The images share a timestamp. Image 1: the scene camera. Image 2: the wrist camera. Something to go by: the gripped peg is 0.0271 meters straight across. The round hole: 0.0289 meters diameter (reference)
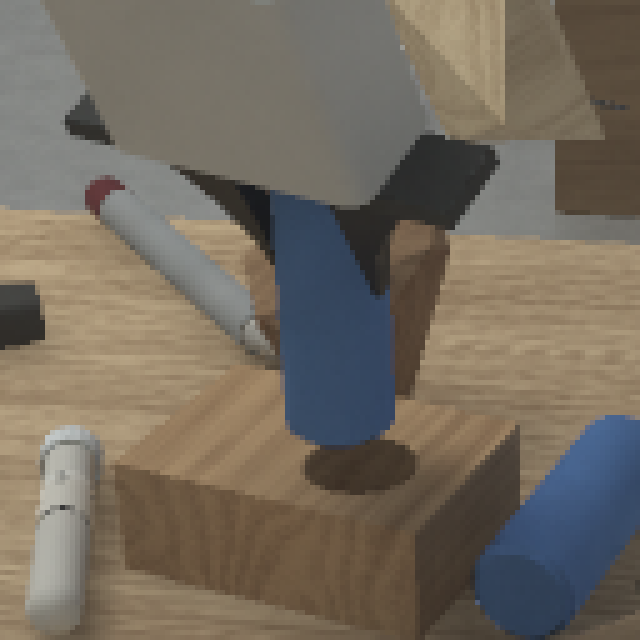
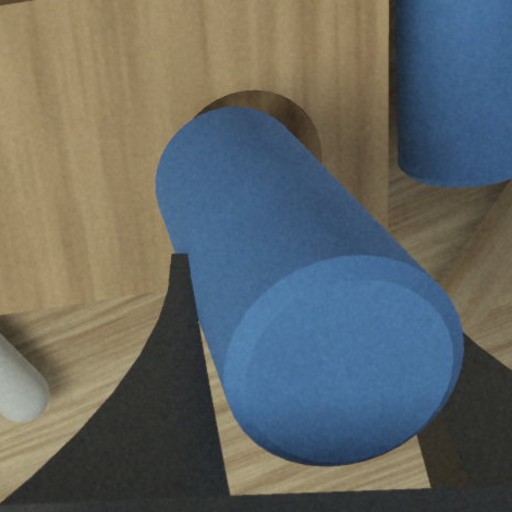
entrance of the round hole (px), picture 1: (360, 464)
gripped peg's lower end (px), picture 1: (341, 424)
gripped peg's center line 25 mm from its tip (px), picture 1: (336, 334)
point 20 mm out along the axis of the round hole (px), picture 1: (356, 393)
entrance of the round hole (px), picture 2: (247, 165)
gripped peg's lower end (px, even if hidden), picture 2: (227, 178)
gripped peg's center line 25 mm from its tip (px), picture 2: (256, 225)
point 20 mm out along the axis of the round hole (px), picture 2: (271, 198)
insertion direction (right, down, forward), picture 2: [-0.05, -0.43, 0.90]
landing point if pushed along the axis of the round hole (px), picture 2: (218, 163)
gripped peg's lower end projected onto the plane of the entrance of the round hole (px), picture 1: (342, 458)
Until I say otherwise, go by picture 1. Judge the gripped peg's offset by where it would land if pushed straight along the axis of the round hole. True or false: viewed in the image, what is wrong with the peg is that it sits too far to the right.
False
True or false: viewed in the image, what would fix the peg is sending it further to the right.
True
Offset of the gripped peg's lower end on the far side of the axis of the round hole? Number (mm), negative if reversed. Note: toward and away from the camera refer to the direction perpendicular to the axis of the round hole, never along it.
+4
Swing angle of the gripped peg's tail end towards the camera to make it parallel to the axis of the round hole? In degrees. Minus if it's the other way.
0
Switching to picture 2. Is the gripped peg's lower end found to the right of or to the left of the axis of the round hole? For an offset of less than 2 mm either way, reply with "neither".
left
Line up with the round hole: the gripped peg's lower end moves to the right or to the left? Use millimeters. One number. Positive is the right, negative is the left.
+6
